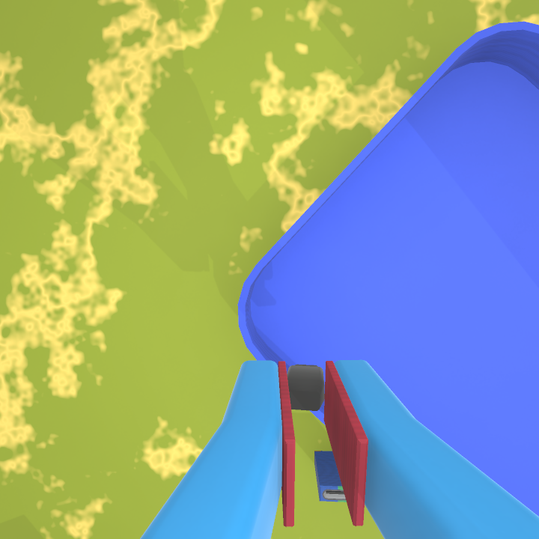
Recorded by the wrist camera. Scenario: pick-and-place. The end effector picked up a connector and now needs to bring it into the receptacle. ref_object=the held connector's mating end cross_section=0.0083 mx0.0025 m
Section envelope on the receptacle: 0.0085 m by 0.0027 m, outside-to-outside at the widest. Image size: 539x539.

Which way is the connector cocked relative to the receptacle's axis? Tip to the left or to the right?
Right
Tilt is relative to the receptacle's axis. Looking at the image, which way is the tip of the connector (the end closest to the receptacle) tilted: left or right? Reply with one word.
right
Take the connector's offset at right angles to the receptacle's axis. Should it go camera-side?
No.
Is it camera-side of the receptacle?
Yes.
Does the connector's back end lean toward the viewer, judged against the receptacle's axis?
Yes
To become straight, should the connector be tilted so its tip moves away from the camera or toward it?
It should be tilted so its tip moves toward the camera.
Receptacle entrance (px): (336, 494)
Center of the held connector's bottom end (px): (306, 368)
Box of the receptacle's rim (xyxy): [323, 490, 348, 499]
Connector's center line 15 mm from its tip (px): (304, 385)
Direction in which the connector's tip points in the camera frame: [0.14, 0.00, 0.99]
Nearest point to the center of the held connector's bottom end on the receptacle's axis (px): (337, 502)
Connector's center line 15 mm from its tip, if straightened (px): (309, 387)
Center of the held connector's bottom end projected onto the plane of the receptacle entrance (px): (305, 364)
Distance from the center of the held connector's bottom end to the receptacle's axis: 45.9 mm
